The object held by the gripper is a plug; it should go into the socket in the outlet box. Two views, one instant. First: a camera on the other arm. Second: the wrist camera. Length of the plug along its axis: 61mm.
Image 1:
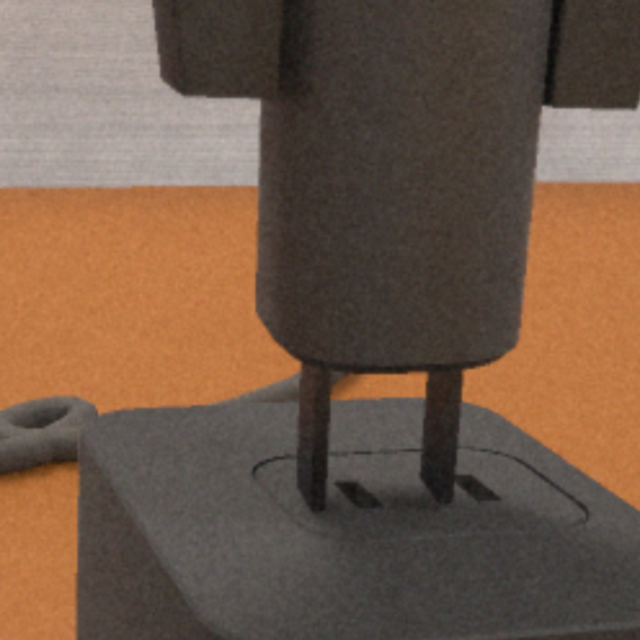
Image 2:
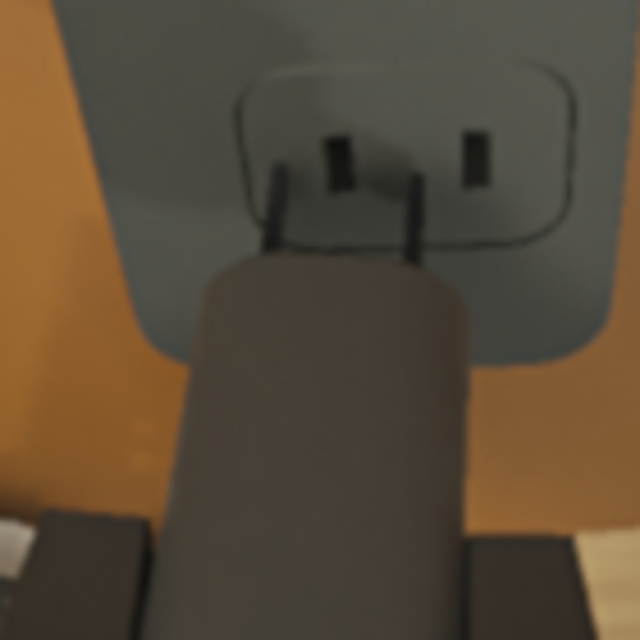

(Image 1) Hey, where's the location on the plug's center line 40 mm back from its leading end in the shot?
(398, 79)
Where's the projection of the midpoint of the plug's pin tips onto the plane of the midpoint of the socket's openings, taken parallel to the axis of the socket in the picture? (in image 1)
(373, 502)
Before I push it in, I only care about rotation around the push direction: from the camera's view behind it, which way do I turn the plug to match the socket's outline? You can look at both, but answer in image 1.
Counterclockwise
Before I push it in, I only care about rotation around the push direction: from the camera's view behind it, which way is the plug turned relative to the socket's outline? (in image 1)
Clockwise
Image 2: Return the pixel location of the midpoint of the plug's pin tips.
(347, 186)
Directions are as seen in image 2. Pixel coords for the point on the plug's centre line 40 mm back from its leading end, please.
(309, 577)
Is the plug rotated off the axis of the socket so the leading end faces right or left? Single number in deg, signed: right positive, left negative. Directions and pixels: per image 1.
1
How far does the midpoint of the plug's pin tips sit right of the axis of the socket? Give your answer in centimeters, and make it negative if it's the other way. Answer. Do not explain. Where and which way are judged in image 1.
-0.4
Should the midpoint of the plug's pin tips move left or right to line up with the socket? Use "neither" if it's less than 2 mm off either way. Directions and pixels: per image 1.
Right
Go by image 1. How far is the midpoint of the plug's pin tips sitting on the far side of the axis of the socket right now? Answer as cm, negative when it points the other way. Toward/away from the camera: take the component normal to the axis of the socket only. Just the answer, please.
-0.4
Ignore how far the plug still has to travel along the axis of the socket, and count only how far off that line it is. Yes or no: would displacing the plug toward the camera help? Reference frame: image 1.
No
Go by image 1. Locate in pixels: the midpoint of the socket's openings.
(416, 490)
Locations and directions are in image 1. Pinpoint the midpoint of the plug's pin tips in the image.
(373, 496)
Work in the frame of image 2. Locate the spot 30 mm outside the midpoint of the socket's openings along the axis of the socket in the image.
(408, 434)
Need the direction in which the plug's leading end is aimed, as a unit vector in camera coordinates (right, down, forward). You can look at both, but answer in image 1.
[-0.02, 0.91, 0.41]
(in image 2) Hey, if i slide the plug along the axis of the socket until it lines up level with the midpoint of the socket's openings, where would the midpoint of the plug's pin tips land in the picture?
(348, 182)
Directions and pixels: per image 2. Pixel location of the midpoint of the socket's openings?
(407, 162)
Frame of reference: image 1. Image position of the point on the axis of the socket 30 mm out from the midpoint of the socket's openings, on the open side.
(446, 191)
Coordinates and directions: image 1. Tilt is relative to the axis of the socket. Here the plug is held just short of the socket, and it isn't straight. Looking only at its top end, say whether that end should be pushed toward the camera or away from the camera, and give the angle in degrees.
Away from the camera, 3°
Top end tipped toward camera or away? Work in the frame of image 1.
toward
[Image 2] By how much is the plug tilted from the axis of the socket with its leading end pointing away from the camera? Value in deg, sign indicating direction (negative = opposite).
-3
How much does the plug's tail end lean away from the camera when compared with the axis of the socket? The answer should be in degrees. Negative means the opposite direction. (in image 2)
3
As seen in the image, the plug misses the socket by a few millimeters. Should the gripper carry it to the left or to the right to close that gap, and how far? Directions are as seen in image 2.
To the right, 6 mm
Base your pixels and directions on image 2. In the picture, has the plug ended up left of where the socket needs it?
Yes
